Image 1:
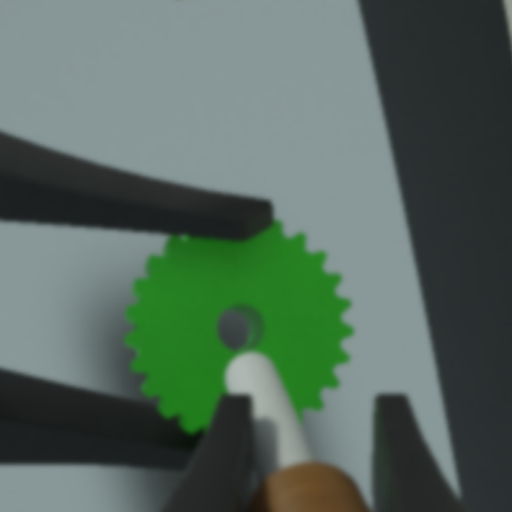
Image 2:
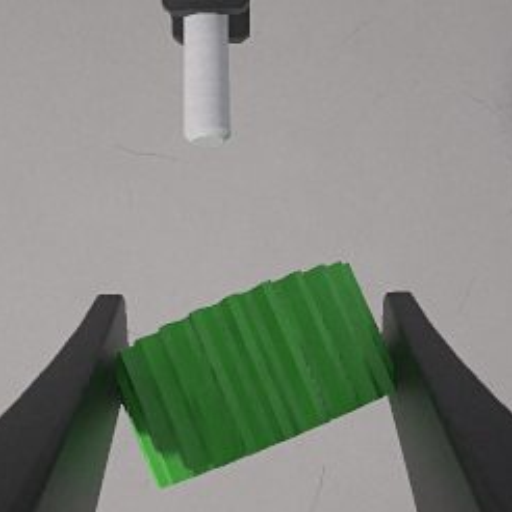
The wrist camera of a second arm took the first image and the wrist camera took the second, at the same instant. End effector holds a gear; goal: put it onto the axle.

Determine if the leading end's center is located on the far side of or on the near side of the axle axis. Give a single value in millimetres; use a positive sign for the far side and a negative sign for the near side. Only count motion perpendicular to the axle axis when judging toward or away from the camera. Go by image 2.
2.8
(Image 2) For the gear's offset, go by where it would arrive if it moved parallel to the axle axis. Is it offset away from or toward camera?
Away
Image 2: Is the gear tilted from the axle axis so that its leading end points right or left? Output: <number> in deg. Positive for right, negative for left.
-21
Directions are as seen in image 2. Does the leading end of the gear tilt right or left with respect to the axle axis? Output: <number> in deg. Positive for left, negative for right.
21
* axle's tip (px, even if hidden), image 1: (249, 373)
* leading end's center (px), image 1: (240, 327)
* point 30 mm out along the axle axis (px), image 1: (227, 317)
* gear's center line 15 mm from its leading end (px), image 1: (232, 330)
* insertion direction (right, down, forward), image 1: [0.18, 0.34, -0.92]
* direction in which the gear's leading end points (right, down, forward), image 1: [0.16, -0.02, -0.99]
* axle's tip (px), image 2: (207, 141)
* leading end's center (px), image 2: (229, 317)
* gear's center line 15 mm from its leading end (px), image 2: (262, 395)
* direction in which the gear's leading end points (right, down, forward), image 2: [-0.38, -0.90, 0.21]
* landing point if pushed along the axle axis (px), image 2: (225, 146)
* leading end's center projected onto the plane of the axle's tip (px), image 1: (266, 389)
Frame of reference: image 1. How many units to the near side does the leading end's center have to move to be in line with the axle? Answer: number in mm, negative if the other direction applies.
4.0
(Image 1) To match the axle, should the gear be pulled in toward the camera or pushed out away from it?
Pulled in
